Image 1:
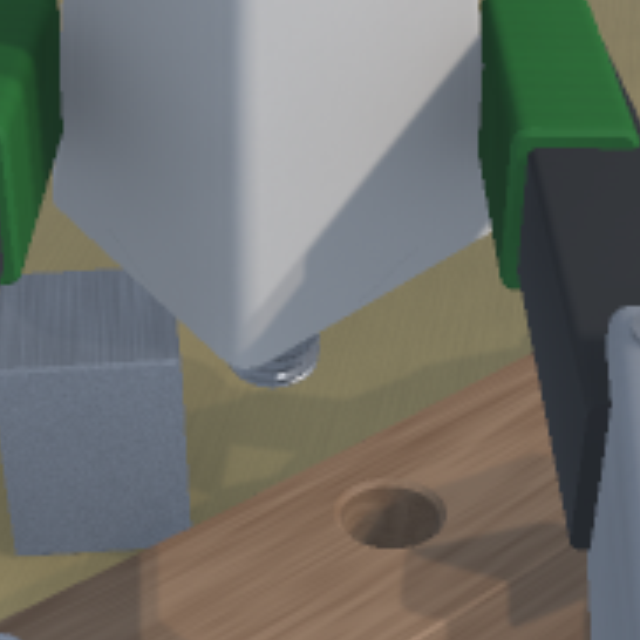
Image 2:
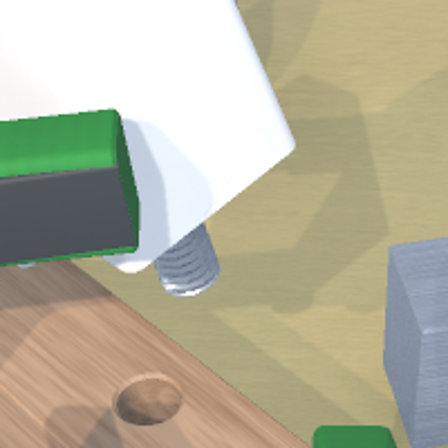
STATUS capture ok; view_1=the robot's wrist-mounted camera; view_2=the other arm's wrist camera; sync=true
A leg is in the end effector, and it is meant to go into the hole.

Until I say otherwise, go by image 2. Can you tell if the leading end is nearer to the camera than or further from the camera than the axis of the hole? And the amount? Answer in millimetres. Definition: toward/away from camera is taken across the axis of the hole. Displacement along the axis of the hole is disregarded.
11 mm further
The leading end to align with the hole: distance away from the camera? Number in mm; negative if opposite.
-11
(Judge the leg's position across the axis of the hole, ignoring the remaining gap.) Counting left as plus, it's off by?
-10 mm
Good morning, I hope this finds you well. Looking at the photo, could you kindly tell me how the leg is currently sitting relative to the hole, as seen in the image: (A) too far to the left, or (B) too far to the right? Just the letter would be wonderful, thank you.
B
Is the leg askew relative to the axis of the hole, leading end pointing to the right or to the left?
Right
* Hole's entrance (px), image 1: (390, 512)
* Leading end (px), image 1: (272, 356)
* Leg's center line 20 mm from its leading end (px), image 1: (270, 210)
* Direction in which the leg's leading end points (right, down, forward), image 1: [-0.05, 0.79, 0.61]
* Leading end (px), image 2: (191, 277)
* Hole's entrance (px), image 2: (148, 398)
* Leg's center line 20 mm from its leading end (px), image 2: (151, 173)
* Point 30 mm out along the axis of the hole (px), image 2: (121, 250)
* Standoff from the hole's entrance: 14 mm
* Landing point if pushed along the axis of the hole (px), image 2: (200, 343)
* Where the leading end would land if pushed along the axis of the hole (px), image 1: (275, 464)
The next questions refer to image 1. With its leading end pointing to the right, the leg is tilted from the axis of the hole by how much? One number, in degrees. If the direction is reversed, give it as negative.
0
